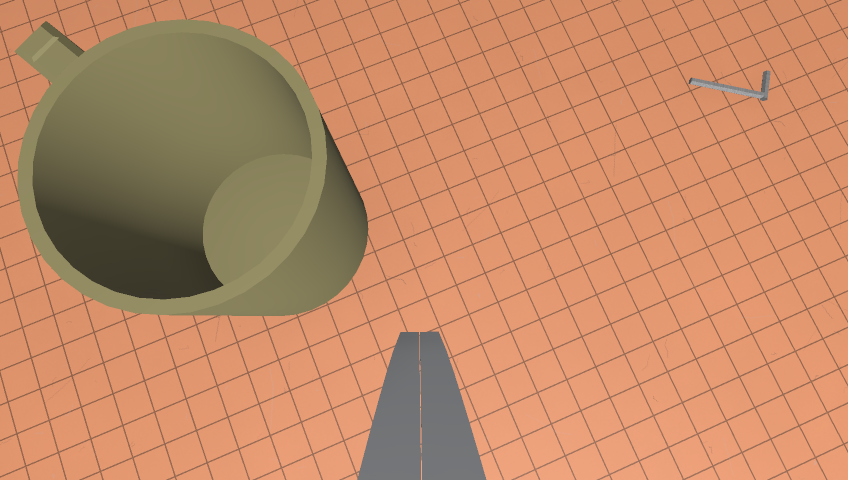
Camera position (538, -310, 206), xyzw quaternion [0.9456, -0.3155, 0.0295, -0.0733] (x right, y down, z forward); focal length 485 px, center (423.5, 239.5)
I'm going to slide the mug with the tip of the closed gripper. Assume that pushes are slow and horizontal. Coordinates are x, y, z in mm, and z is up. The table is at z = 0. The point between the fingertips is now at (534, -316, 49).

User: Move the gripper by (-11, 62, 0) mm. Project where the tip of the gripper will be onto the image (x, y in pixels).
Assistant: (281, 206)

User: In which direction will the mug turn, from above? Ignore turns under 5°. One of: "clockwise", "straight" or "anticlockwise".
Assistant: anticlockwise

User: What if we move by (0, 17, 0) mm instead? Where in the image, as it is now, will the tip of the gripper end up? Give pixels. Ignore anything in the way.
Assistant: (387, 295)

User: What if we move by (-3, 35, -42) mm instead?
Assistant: (362, 270)

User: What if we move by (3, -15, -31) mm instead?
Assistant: (451, 363)

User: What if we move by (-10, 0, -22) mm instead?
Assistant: (397, 353)

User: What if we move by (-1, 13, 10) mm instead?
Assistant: (390, 307)

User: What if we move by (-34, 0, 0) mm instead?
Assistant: (332, 406)
